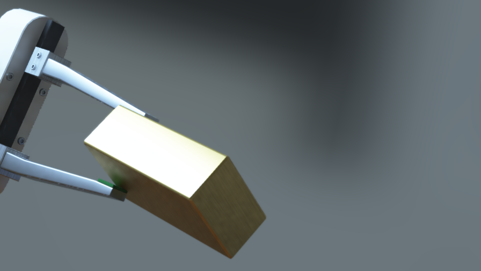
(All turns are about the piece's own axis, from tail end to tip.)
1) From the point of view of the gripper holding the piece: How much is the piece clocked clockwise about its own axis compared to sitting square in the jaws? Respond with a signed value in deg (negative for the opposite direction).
-23
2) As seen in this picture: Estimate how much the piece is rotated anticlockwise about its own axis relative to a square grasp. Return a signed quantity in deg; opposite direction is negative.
-23
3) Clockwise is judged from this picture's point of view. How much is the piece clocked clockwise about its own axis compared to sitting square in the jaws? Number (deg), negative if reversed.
23
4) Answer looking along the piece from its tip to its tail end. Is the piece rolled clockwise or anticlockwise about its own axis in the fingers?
clockwise
